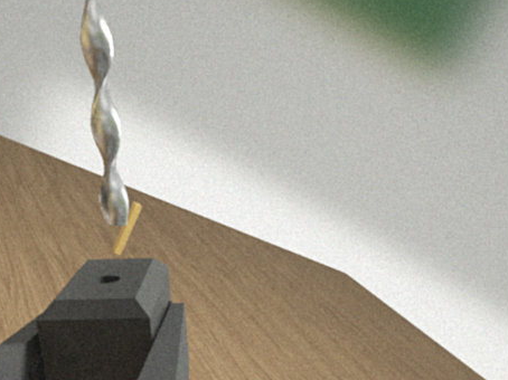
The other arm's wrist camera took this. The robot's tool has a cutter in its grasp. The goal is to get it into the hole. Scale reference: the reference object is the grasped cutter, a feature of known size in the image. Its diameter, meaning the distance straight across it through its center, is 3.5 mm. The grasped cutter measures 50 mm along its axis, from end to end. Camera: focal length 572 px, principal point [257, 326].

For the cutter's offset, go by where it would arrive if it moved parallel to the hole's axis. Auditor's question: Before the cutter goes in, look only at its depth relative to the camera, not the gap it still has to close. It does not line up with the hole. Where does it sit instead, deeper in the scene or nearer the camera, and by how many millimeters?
Nearer the camera, 15.0 mm
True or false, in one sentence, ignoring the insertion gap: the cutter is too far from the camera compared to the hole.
False, it is not too far from the camera.
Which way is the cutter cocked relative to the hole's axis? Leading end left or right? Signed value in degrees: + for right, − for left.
0
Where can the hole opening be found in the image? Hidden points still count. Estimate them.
[107, 279]
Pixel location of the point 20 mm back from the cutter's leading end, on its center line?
[97, 45]
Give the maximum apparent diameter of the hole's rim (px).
26 px
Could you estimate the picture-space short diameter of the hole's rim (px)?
8 px
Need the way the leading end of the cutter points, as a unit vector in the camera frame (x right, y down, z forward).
[0.01, 0.92, 0.39]
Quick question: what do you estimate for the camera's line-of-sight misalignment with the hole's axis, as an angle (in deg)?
73°
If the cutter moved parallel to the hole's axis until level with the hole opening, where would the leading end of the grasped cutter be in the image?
[125, 311]
